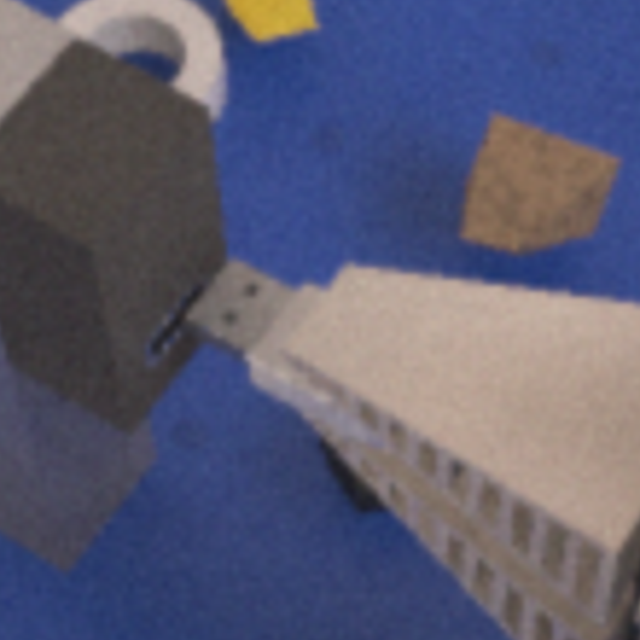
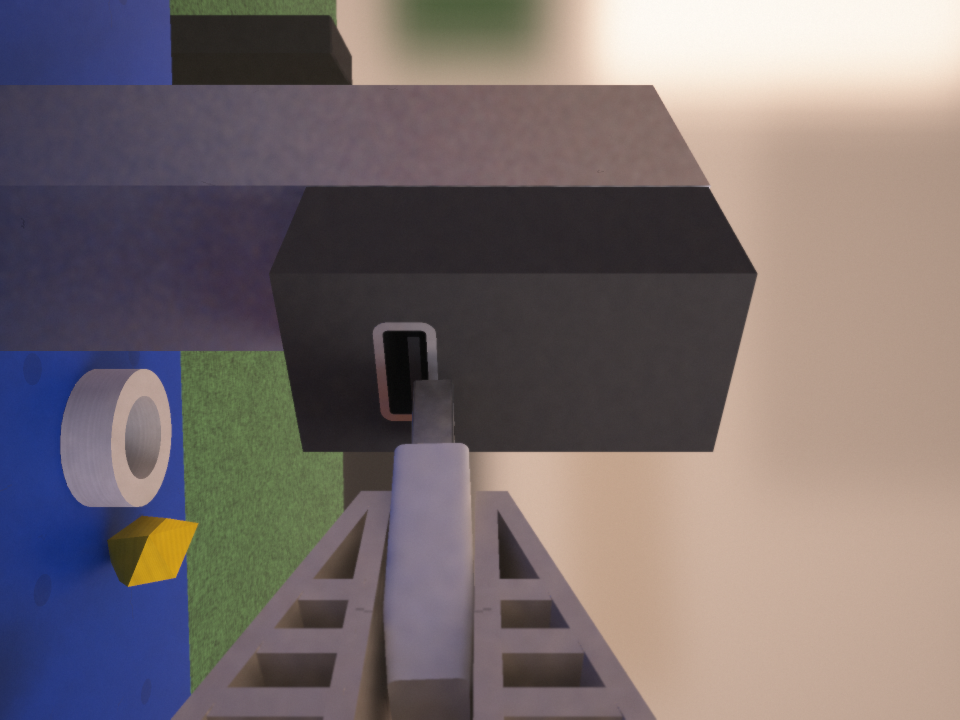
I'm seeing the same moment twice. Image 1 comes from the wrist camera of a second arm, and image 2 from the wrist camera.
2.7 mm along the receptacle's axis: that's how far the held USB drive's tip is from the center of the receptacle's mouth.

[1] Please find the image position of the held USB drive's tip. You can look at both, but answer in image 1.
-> (209, 294)
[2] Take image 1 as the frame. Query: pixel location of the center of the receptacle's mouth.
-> (177, 320)
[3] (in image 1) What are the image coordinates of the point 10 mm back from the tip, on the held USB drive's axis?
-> (266, 325)
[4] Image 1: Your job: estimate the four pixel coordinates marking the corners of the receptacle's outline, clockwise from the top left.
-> (201, 279), (203, 297), (153, 360), (150, 343)
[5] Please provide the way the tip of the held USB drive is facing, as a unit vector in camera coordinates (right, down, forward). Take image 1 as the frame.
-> [-0.86, -0.42, 0.30]
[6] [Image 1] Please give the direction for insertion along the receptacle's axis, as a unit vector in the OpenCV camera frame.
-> [-0.86, -0.44, 0.27]
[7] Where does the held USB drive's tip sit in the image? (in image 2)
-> (435, 418)
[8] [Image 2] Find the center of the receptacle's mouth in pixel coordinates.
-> (407, 374)
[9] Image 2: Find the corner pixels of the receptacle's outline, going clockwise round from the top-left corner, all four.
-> (382, 330), (426, 330), (430, 414), (389, 414)
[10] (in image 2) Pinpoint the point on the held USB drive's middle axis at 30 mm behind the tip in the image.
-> (432, 644)
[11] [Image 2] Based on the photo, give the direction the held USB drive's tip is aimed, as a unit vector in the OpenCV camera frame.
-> [-0.04, -0.60, 0.80]
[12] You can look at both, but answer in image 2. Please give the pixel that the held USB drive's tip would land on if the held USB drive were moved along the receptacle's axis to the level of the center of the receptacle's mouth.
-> (436, 403)
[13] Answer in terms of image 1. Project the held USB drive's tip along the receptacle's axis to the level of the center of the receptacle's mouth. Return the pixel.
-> (193, 285)
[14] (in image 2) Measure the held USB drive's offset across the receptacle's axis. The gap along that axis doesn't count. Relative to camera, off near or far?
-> Far
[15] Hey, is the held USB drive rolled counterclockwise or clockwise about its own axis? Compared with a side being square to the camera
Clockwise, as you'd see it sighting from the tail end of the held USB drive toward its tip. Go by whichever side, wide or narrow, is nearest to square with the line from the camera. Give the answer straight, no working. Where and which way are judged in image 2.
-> Counterclockwise
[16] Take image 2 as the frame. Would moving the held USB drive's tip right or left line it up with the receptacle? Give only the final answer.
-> Left
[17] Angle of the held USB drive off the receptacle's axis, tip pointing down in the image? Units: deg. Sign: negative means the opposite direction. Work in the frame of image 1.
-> 1
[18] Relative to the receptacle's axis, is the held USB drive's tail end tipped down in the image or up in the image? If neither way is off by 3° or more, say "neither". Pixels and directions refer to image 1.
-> neither
